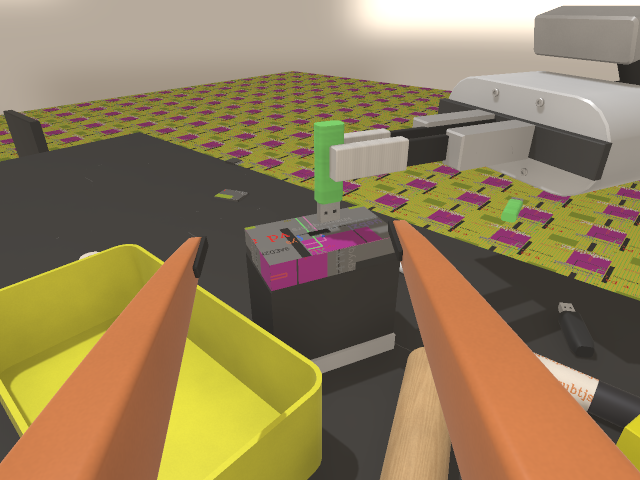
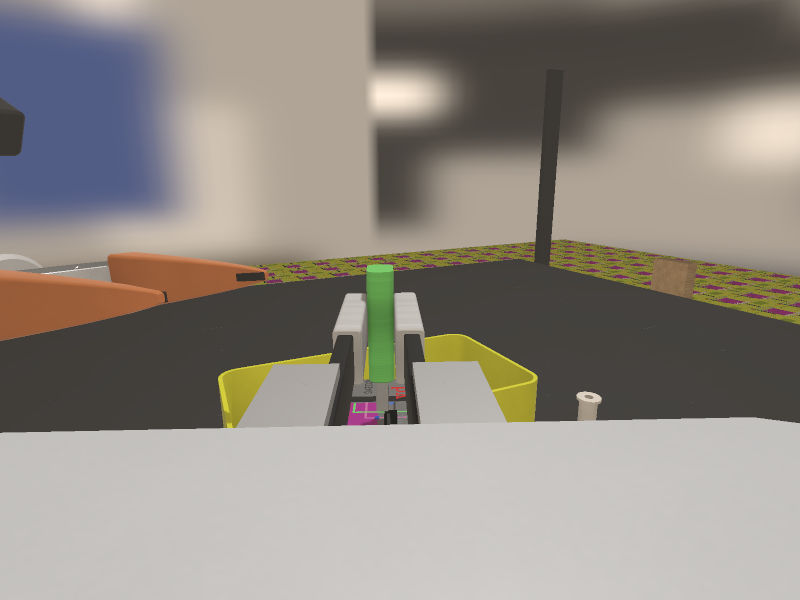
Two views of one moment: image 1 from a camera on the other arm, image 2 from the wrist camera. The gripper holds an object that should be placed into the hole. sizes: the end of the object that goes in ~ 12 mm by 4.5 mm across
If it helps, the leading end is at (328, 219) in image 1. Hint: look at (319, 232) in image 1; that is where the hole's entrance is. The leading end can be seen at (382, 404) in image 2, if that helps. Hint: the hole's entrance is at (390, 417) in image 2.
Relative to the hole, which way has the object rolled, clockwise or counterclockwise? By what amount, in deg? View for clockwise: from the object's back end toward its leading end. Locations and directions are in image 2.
0 degrees
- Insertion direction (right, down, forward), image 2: [0.01, 0.97, 0.26]
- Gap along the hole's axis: 8.3 mm
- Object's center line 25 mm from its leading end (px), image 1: (328, 177)
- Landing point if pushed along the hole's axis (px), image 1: (328, 233)
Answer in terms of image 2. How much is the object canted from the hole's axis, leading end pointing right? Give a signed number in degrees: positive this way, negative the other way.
0
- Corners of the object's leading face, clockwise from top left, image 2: (377, 397), (388, 397), (388, 411), (376, 411)
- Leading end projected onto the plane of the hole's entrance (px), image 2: (382, 423)
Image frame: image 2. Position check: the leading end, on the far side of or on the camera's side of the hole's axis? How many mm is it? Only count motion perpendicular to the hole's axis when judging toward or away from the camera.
4.4 mm to the camera's side
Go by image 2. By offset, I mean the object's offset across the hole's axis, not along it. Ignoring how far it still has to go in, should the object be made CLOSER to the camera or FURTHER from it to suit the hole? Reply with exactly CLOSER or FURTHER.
FURTHER
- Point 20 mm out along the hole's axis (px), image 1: (318, 199)
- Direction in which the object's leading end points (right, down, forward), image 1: [0.00, 0.88, 0.48]
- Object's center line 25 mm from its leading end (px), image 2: (381, 342)
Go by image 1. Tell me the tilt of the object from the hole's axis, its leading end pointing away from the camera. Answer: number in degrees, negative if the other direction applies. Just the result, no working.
0
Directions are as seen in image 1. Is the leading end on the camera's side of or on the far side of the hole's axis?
Camera's side
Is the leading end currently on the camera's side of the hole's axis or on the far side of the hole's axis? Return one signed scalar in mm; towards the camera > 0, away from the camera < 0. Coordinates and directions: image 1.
0.9
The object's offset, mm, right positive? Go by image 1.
5.3 mm
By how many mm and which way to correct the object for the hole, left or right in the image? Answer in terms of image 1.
5.3 mm left
